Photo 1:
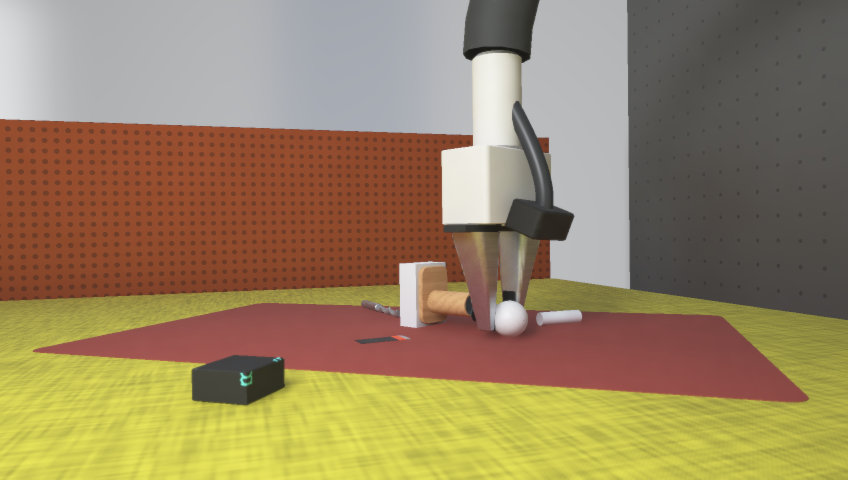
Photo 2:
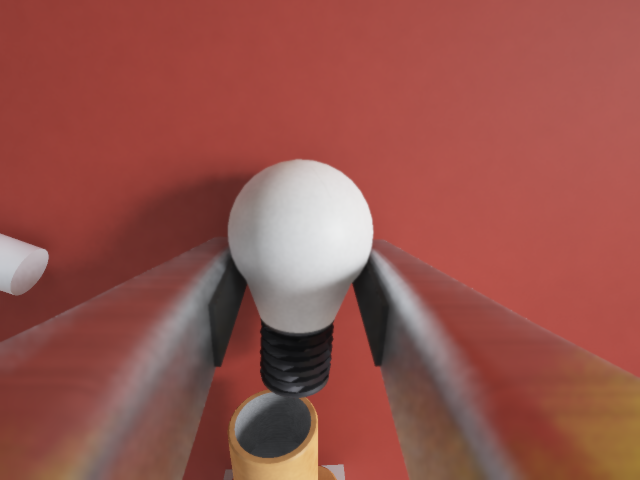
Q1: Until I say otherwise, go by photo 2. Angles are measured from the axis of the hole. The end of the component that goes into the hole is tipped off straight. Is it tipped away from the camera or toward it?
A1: toward
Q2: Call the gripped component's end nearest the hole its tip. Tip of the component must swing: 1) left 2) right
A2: 2
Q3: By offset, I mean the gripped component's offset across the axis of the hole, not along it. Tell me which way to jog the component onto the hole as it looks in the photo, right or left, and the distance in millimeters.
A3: Left, 5.7 millimeters
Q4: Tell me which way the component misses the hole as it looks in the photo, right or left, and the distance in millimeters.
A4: Right, 5.7 millimeters
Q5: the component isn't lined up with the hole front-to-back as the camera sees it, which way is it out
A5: back, away from the camera
